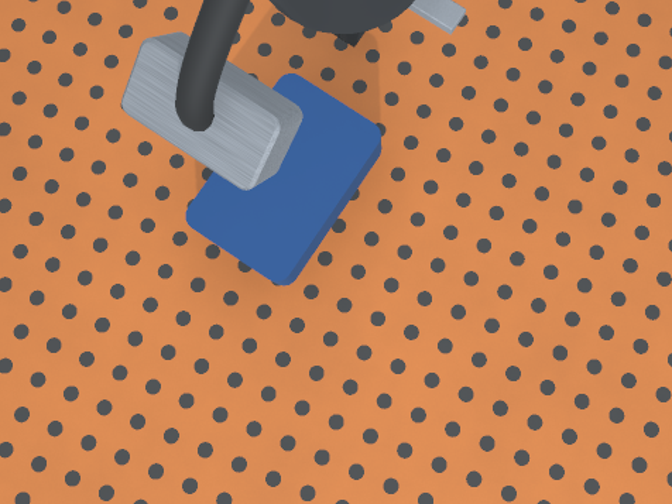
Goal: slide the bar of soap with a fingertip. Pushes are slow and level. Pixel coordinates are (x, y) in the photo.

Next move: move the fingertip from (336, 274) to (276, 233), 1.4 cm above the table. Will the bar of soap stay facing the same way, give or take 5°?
No
